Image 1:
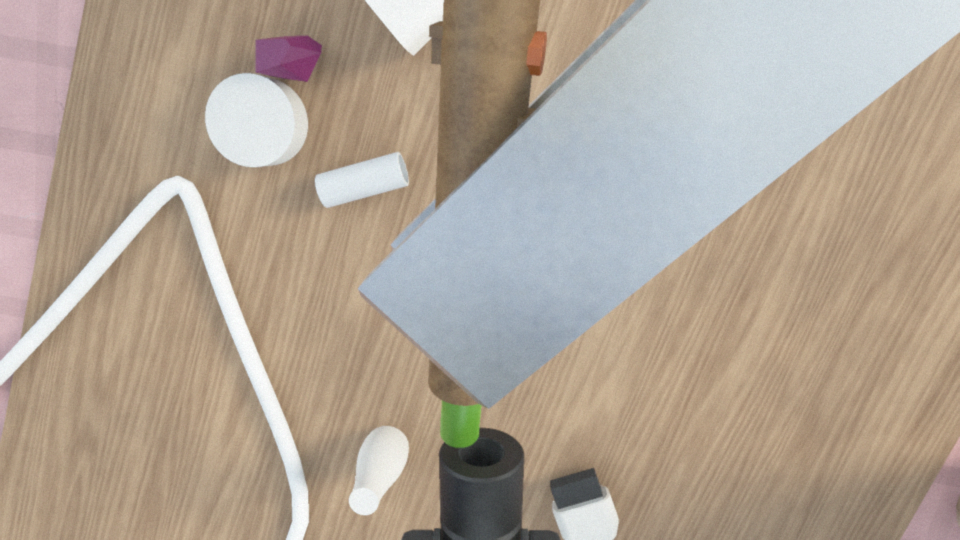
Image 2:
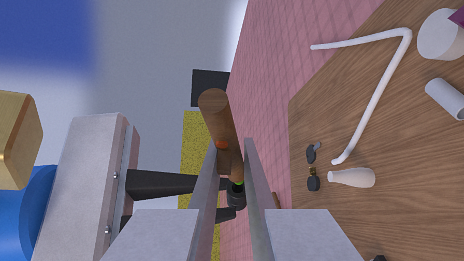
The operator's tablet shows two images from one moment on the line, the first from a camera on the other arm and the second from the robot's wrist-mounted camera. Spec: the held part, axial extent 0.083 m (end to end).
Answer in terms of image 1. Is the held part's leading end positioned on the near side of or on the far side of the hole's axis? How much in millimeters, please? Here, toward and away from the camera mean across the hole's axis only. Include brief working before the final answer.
Image 1: tip at (459, 434), hole at (481, 451)
Image 2: tip at (238, 179), hole at (237, 187)
Let g be the gap along the axis, d the offset away from image 1's camera, and s the offset to the right in image 1
s ≈ -3.6 mm
In image 1 it looks 2.7 mm out along the axis: 0.8 g + 0.6 d + 0.01 s = 2.7
In image 2 it looks 0.5 mm across the axis (right is positive): 0.99 d + 0.16 s = 0.5
Solving: g = 2.6 mm, d = 1.1 mm
Answer: Far side, 1.1 mm
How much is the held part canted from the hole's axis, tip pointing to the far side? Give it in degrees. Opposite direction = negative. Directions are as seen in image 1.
+8
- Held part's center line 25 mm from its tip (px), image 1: (469, 304)
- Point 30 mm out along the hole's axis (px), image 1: (482, 280)
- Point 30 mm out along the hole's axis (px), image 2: (238, 164)
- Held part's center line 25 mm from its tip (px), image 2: (233, 164)
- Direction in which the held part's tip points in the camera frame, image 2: [0.13, 0.49, 0.86]
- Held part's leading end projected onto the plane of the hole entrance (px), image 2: (238, 181)
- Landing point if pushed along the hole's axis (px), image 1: (459, 447)
